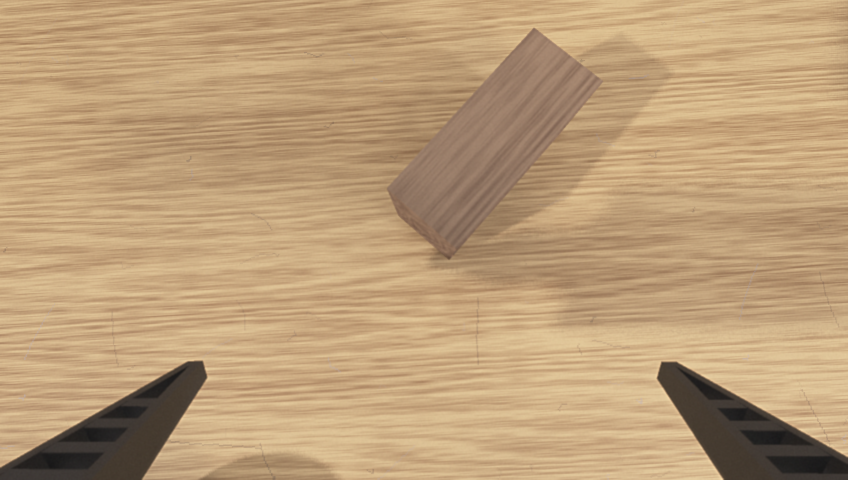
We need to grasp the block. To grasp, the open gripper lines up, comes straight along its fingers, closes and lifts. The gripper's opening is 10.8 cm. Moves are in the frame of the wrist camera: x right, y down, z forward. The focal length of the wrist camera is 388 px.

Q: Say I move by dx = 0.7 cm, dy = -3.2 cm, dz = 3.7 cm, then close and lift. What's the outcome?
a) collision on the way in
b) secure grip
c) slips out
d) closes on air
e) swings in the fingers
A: c

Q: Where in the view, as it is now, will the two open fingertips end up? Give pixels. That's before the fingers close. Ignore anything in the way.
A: [288, 235] and [611, 234]

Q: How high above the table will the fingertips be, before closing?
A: 2.0 cm
